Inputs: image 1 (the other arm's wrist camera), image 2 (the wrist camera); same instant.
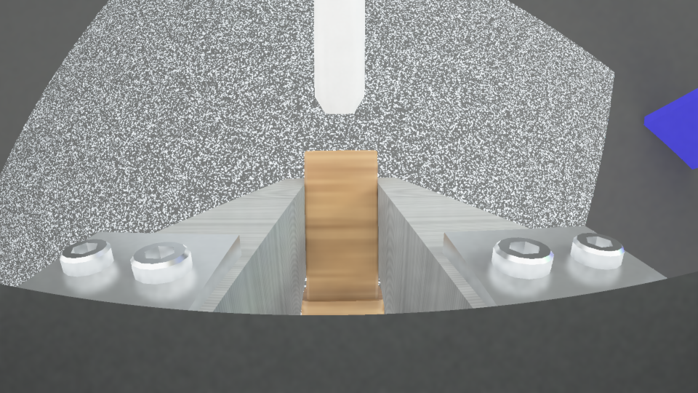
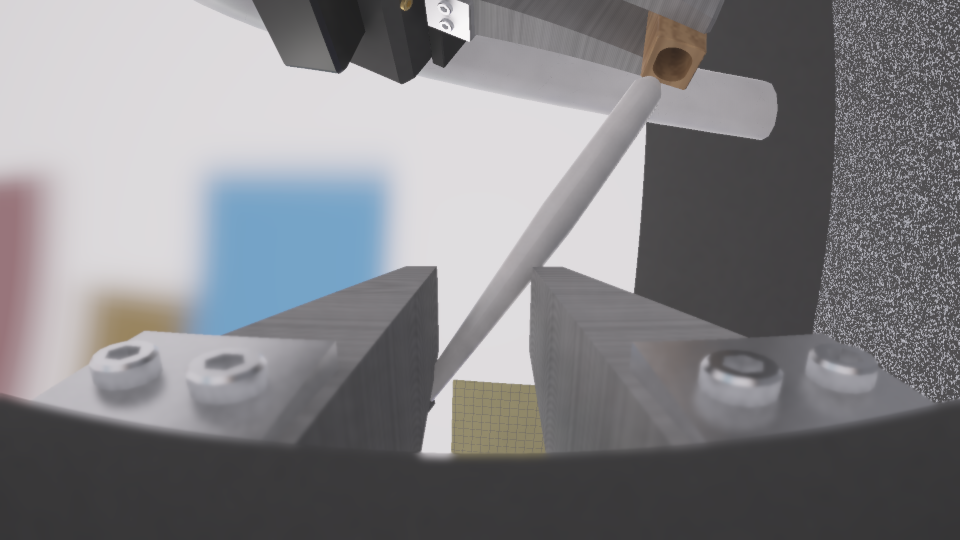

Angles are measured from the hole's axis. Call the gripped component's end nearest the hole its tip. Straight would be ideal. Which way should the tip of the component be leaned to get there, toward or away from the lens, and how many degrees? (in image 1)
Toward the lens, 21°
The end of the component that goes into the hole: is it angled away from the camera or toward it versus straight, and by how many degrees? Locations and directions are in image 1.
Away from the camera, 21°
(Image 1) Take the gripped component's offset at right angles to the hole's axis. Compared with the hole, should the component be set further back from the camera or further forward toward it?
Further back
